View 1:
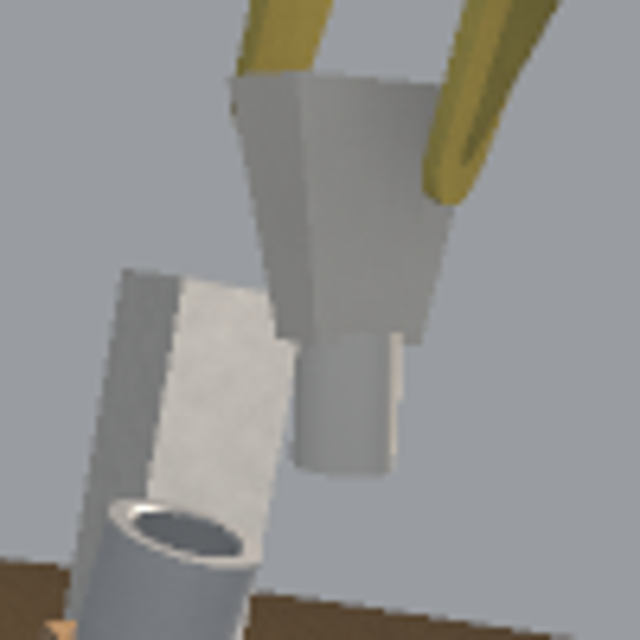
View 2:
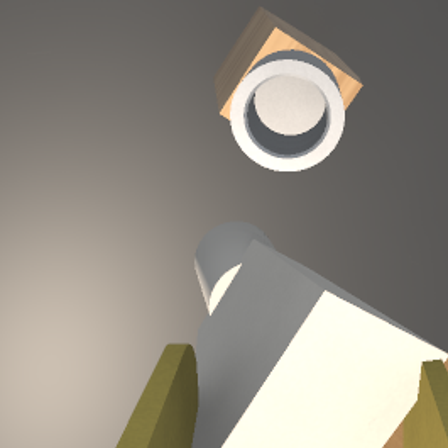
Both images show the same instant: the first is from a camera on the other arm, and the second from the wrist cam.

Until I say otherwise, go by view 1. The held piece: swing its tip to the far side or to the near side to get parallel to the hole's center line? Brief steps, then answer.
If it were straight, the held piece would be seen about 75° from end-on
It's seen about 80° from end-on
Its back end leans 80 - 75 = 5° to the far side, so its tip points to the near side
Final answer: far side
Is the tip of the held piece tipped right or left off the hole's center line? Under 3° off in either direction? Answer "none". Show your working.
Tip at (343, 467)
50 mm back along its center line: (353, 213)
If it were straight, that would be at (421, 227)
The difference has a component of 69.0 px left
At about 5.32 px/mm, that's 69.0 / 5.32 = 13.0 mm
Its back end leans asin(13.0 / 50) = 15° that way, so its tip points right
Final answer: right
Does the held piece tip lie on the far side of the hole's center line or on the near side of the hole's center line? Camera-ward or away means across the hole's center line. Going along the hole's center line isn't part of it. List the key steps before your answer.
Tip at (343, 467), hole at (185, 531)
Gap along the axis ≈ 14.0 mm
Pushed straight in, it lands at (321, 531)
Its miss has a component of 42.8 px to the far side
Scale that way ≈ 1.64 px/mm
Offset = 42.8 / 1.64 = 26.1 mm
Final answer: far side
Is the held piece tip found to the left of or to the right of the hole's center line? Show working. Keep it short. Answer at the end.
Tip at (343, 467), hole at (185, 531)
Gap along the axis ≈ 14.0 mm
Pushed straight in, it lands at (321, 531)
Its miss has a component of 129.1 px right
Scale that way ≈ 5.22 px/mm
Offset = 129.1 / 5.22 = 24.7 mm
Final answer: right
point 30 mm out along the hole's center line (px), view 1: (231, 379)
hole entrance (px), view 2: (287, 116)
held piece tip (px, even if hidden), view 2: (233, 258)
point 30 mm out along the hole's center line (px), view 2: (282, 143)
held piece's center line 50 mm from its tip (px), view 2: (278, 354)
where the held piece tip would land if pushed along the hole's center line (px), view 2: (239, 238)
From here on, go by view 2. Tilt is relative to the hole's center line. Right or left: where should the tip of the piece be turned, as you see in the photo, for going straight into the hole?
right
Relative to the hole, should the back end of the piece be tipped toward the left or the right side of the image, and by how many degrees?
Toward the left side, 15 degrees
